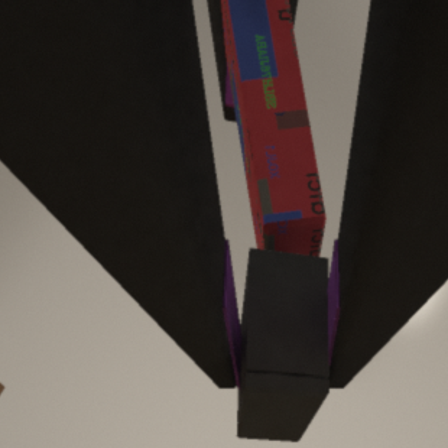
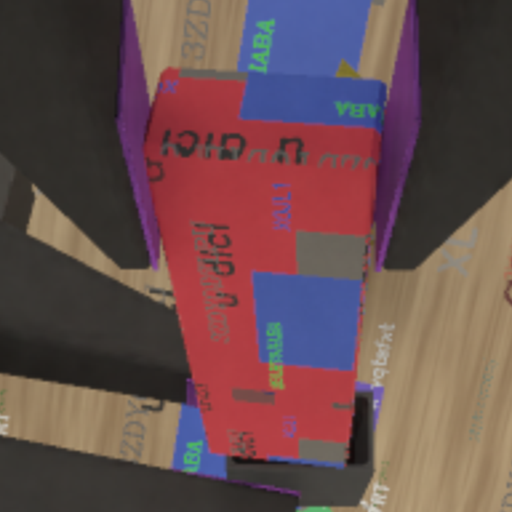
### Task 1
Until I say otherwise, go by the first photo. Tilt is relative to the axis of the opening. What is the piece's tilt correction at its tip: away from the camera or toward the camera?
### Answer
The tip needs 4.5° toward the camera.
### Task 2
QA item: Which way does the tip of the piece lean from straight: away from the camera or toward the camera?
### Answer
The tip leans 4.5° away from the camera.
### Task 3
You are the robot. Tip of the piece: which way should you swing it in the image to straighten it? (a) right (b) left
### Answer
b
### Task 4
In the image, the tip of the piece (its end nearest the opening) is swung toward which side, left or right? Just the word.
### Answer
right
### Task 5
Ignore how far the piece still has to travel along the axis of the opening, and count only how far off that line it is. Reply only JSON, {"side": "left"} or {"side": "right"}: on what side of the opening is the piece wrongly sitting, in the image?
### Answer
{"side": "right"}
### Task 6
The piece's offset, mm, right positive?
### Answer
3.7 mm
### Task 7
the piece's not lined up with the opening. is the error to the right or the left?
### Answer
to the right
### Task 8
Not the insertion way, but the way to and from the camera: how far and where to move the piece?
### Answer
4.0 mm farther from the camera
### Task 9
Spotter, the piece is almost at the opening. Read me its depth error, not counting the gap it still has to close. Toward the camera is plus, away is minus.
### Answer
+4.0 mm
